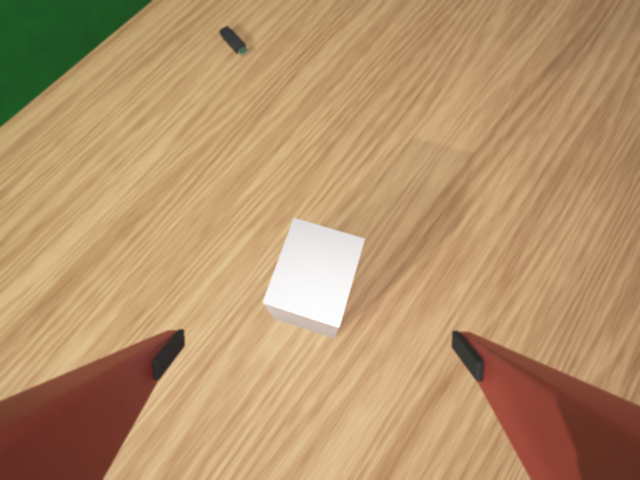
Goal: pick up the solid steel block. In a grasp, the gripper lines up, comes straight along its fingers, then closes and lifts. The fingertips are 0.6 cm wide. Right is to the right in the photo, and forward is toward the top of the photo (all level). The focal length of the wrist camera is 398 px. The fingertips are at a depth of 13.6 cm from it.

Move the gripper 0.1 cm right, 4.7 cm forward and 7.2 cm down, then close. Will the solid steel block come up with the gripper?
No

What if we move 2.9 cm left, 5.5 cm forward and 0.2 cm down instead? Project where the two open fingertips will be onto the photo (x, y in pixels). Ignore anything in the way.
(127, 195) and (359, 196)

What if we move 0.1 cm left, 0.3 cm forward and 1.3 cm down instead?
(194, 333) and (437, 335)

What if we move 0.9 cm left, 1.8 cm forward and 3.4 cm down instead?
(193, 302) and (401, 303)

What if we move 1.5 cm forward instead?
(190, 293) and (446, 294)

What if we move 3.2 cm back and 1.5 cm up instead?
(154, 448) and (481, 450)

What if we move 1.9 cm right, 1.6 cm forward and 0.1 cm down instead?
(243, 291) and (497, 292)

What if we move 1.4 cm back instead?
(180, 380) and (455, 381)
